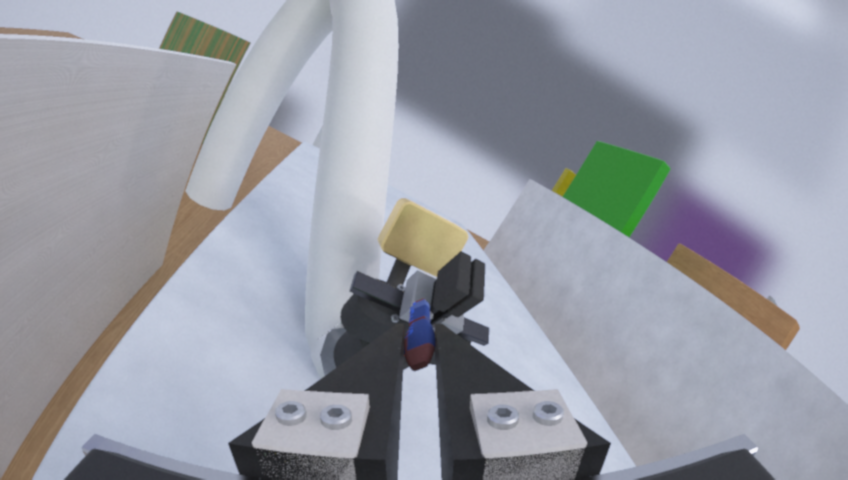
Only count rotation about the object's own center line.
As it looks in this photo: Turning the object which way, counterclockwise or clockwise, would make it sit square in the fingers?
clockwise
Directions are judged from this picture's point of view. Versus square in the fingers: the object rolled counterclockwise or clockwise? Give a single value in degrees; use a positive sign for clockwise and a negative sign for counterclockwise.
-24
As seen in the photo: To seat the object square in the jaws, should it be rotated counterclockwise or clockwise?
clockwise
